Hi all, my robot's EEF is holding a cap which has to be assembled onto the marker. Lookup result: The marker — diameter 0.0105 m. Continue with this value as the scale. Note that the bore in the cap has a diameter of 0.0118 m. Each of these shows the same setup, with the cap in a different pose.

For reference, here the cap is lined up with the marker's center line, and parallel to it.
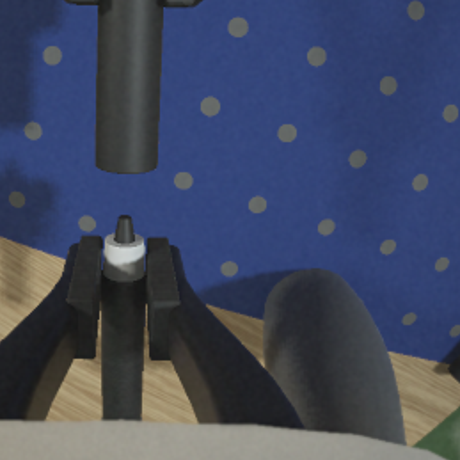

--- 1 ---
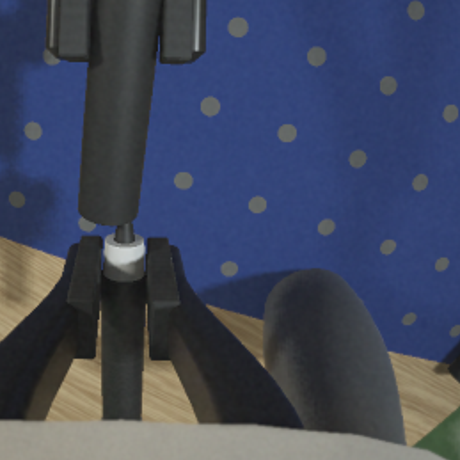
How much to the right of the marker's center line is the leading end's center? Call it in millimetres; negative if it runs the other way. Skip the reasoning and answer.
-4.1

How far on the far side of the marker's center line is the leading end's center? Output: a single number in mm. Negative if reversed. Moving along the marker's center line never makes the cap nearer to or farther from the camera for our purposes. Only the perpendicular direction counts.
+0.5

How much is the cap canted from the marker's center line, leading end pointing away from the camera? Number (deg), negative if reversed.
+9
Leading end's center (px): [107, 211]
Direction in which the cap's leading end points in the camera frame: [-0.11, 0.92, 0.38]

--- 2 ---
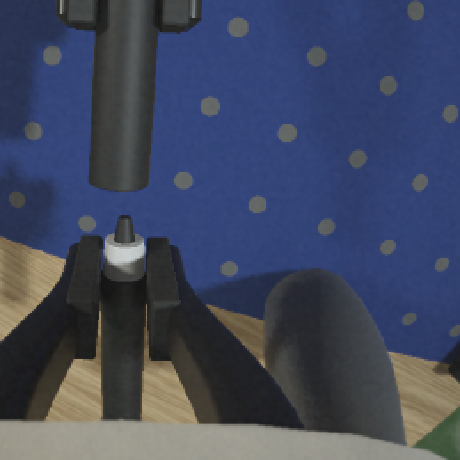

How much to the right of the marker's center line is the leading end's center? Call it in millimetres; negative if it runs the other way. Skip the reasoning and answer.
-1.7

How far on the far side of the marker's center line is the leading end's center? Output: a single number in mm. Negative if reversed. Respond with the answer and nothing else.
+2.5

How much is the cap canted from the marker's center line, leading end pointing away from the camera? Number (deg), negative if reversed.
-2
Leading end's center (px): [118, 183]
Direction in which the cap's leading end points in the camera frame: [-0.06, 0.98, 0.20]

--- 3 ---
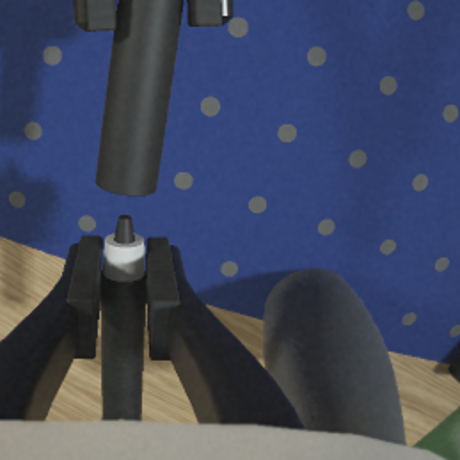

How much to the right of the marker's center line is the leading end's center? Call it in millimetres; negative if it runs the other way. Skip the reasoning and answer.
0.0

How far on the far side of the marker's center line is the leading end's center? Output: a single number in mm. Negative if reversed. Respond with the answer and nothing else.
0.0

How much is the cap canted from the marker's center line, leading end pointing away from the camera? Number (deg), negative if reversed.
0
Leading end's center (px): [125, 186]
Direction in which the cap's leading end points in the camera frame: [-0.14, 0.96, 0.23]

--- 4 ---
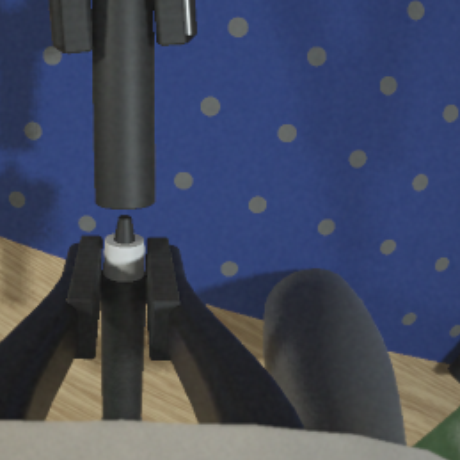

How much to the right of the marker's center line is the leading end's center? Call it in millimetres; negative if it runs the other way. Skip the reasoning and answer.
-0.1

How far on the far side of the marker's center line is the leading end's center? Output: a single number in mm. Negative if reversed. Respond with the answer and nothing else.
+1.7

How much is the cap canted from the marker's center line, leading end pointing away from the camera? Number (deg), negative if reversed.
-7
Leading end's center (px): [125, 202]
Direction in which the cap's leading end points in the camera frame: [0.01, 0.99, 0.13]

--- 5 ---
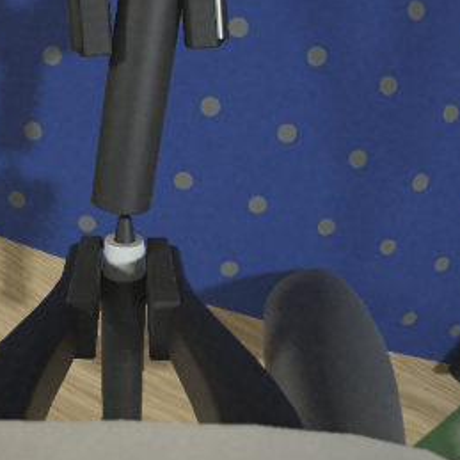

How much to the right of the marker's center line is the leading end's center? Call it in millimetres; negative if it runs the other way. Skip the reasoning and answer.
-1.1

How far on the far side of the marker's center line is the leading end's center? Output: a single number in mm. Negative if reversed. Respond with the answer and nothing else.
+1.8
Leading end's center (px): [120, 204]
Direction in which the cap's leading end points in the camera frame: [-0.15, 0.96, 0.24]

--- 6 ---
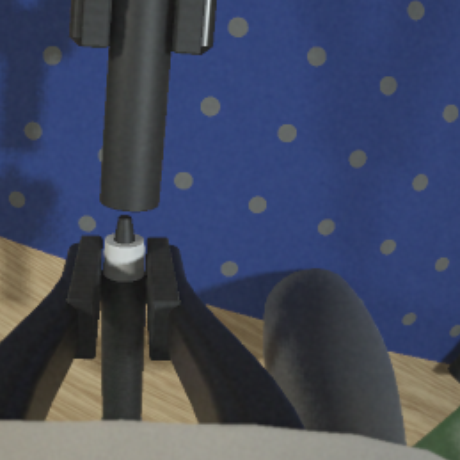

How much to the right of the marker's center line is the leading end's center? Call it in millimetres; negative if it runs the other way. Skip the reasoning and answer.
+1.0

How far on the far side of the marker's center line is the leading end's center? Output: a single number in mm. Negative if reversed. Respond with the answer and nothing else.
+2.7

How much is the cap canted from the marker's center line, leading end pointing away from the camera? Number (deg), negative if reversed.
-3
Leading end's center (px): [129, 203]
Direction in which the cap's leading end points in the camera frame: [-0.07, 0.98, 0.20]

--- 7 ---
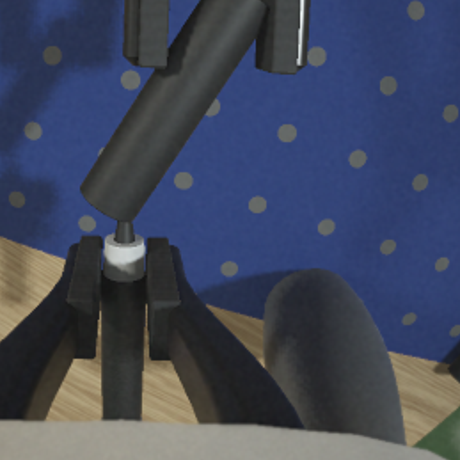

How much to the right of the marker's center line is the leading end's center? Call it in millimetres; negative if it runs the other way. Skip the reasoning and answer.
-4.3

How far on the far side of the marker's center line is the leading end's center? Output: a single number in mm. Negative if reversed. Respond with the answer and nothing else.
-4.1

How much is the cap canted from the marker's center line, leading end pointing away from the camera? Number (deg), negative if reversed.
+2
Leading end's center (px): [106, 203]
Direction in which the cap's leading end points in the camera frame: [-0.54, 0.82, 0.21]
